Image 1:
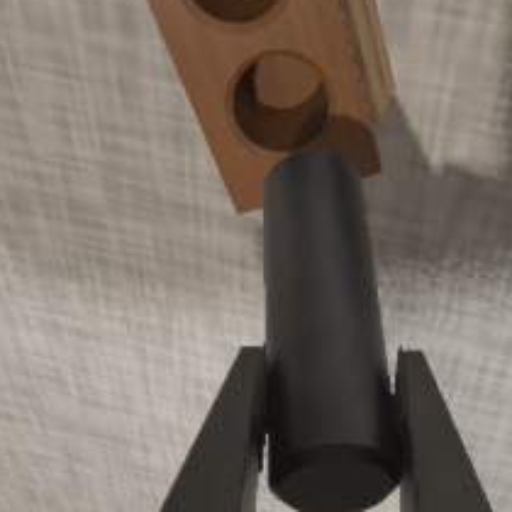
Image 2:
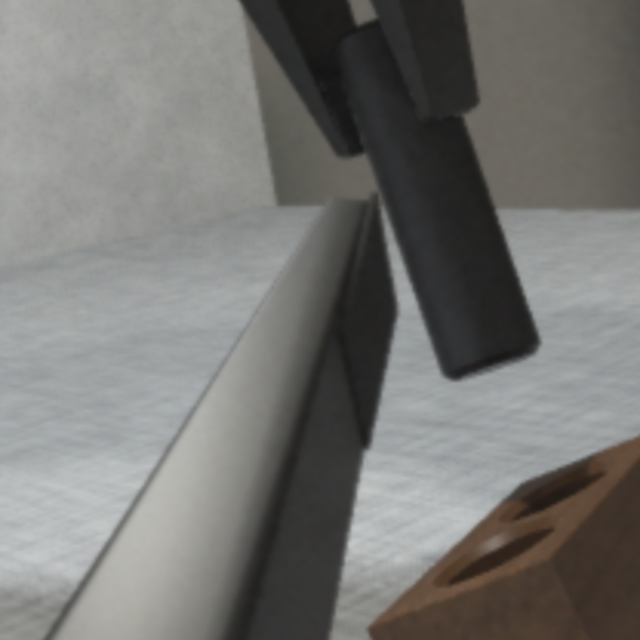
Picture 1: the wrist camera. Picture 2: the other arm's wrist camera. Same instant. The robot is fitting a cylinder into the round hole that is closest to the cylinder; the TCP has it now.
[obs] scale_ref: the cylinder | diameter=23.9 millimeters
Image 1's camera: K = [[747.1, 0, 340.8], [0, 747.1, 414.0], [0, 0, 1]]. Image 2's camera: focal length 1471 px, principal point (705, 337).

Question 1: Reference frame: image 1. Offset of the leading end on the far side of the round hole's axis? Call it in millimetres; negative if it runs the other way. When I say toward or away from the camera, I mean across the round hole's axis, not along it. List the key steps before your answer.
Image 1: leading end at (312, 187), round hole at (281, 108)
Image 2: leading end at (494, 367), round hole at (556, 490)
Let g be the gap along the axis, d the offset away from image 1's camera, and s the offset to the right in image 1
s ≈ 6.8 mm
In image 1 it looks 17.3 mm out along the axis: 0.36 g + 0.93 d - 0.04 s = 17.3
In image 2 it looks 31.3 mm out along the axis: 0.98 g + 0.13 d + 0.12 s = 31.3
Solving: g = 30.1 mm, d = 7.2 mm
Answer: +7.2

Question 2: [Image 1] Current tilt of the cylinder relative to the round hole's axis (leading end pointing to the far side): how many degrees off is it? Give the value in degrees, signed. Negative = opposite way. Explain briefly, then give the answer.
Leading end at (312, 187)
50 mm back along its center line: (325, 349)
If it were straight, that would be at (323, 312)
The difference has a component of 40.7 px to the far side
At about 4.12 px/mm, that's 40.7 / 4.12 = 9.9 mm
Its back end leans asin(9.9 / 50) = 11° that way, so its leading end points to the near side
Answer: -11

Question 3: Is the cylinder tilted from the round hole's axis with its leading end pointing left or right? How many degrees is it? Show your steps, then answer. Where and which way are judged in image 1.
Leading end at (312, 187)
50 mm back along its center line: (325, 349)
If it were straight, that would be at (323, 312)
The difference has a component of 1.2 px right
At about 5.16 px/mm, that's 1.2 / 5.16 = 0.2 mm
Its back end leans asin(0.2 / 50) = 0° that way
Answer: 0°
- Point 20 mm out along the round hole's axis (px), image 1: (281, 141)
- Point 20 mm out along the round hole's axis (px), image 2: (517, 411)
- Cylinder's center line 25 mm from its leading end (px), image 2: (459, 264)
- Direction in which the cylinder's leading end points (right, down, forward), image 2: [0.33, 0.94, -0.03]
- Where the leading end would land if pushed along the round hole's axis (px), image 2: (553, 483)
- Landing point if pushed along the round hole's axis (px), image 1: (308, 134)

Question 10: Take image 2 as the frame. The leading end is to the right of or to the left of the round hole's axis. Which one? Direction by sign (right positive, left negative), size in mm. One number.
-0.1

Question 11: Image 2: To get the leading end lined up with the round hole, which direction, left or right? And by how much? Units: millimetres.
0.1 mm right
